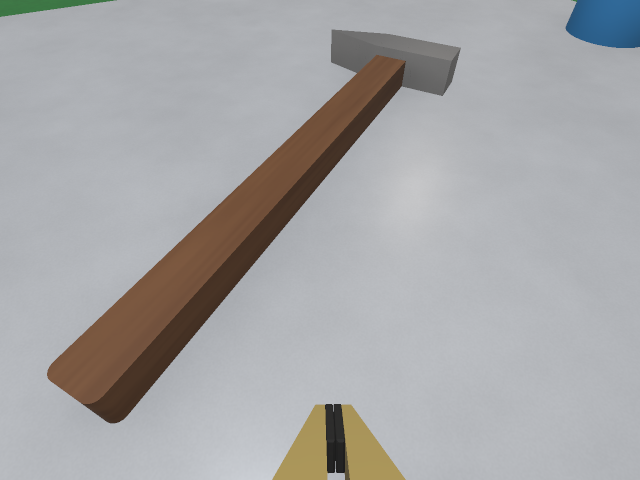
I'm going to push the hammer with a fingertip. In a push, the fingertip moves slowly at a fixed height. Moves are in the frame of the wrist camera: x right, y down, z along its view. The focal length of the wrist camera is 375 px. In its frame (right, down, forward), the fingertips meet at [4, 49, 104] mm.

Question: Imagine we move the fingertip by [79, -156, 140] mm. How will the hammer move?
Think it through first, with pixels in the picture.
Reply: The push goes from [333, 417] to [447, 75].
In the picture, it goes mostly up.
The center of mass is at [388, 73]. Projected to the push's height, it's at [387, 82].
The push's line passes right of the center of mass.
Pushing up, right of the center of mass, turns it counterclockwise.
Answer: It slides, and turns counterclockwise by about 20° (seen from above).

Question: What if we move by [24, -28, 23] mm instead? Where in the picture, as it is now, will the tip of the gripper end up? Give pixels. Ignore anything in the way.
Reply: [403, 302]

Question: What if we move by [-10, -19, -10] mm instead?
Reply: [294, 362]
